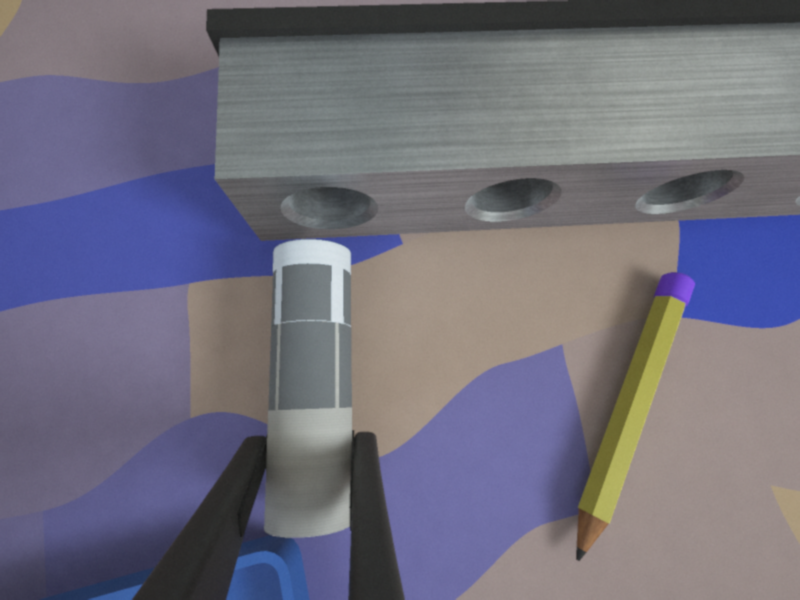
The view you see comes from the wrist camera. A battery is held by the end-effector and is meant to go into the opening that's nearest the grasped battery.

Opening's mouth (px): [330, 210]
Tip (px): [312, 252]
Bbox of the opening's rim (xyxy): [288, 190, 370, 226]
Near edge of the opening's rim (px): [330, 190]
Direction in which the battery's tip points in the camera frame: [-0.03, -0.97, 0.23]
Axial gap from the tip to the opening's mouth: 10 mm
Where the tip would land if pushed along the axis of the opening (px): [312, 220]
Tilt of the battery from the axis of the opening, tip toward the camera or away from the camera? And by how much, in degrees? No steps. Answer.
0°
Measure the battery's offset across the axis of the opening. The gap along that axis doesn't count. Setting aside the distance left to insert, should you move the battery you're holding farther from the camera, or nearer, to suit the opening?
Nearer
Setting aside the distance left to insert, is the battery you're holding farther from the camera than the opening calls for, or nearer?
Farther
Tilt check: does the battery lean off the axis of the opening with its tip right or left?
Right
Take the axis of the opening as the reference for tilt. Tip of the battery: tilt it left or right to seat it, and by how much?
Left by 2°
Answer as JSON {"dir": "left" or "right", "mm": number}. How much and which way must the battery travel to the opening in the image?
{"dir": "right", "mm": 5}
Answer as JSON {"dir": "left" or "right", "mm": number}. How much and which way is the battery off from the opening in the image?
{"dir": "left", "mm": 5}
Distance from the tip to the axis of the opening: 8 mm
